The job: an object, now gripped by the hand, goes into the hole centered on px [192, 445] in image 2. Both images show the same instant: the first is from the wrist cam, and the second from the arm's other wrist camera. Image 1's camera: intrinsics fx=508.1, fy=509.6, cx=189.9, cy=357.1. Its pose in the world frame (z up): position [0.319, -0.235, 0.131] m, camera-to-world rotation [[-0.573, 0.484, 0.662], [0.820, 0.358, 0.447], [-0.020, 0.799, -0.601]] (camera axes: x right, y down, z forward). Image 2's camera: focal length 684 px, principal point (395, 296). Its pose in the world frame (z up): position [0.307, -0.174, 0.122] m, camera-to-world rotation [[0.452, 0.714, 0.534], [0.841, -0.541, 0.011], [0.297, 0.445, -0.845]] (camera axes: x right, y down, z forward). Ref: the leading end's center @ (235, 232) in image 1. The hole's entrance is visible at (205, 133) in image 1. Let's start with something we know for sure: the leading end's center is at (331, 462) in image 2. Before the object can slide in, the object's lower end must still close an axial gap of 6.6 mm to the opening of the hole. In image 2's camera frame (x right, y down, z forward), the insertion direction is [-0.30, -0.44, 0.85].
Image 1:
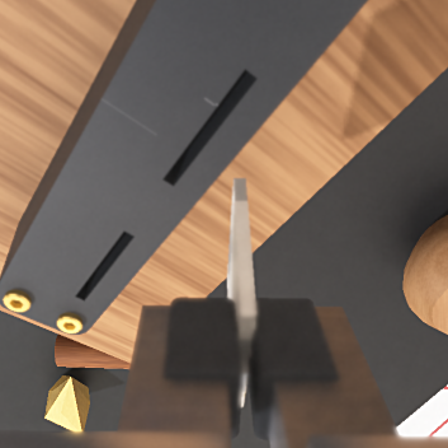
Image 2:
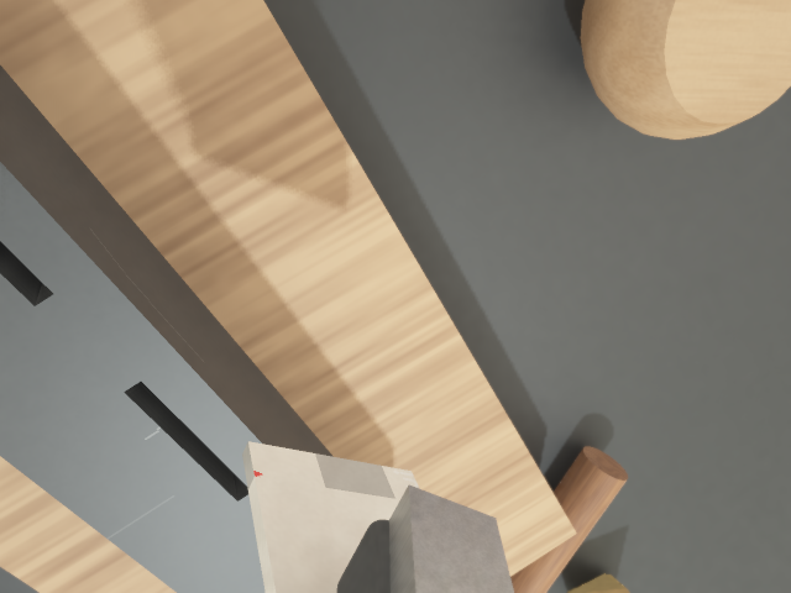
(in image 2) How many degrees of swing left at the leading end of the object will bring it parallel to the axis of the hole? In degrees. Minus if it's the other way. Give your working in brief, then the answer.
Leading end at (331, 462)
10 mm back along its center line: (349, 516)
If it were straight, that would be at (349, 516)
The difference has a component of 0.0 px left
At about 8.34 px/mm, that's 0.0 / 8.34 = 0.0 mm
Its back end leans asin(0.0 / 10) = 0° that way
So: 0

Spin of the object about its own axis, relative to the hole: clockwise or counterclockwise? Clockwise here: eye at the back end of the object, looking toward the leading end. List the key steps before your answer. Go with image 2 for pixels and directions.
Across its leading end, its midline runs from (244, 446) to (407, 475)
Matched to the hole, that would run from (282, 405) to (373, 511)
So it's rolled about 36° counterclockwise
So: Counterclockwise

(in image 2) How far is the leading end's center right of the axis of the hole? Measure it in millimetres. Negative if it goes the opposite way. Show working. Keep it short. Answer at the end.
Leading end at (331, 462), hole at (192, 445)
Gap along the axis ≈ 6.6 mm
Pushed straight in, it lands at (320, 432)
Its miss has a component of 128.2 px right
Scale that way ≈ 7.5 px/mm
Offset = 128.2 / 7.5 = 17.1 mm
So: 17.1

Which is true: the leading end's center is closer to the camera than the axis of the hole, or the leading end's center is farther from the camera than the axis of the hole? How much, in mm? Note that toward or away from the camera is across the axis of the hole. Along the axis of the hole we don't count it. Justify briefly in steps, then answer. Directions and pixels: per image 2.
Image 2: leading end at (331, 462), hole at (192, 445)
Image 1: leading end at (235, 232), hole at (205, 133)
Let g be the gap along the axis, d the offset away from image 2's camera, and s the offset to the right in image 2
s ≈ 17.1 mm
In image 2 it looks 4.5 mm out along the axis: 0.62 g + 0.78 d - 0.11 s = 4.5
In image 1 it looks 5.8 mm across the axis (right is positive): -0.87 d + 0.49 s = 5.8
Solving: g = 6.6 mm, d = 3.0 mm
So: 3.0 mm farther
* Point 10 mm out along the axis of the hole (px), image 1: (205, 166)
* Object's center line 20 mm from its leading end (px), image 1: (239, 309)
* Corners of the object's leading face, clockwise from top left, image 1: (233, 177), (245, 177), (237, 277), (227, 277)
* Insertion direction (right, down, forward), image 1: [0.02, -0.80, 0.60]
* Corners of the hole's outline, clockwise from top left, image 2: (123, 392), (141, 380), (252, 491), (237, 501)
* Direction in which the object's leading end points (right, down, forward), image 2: [-0.30, -0.44, 0.85]
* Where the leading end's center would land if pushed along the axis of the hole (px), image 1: (234, 211)
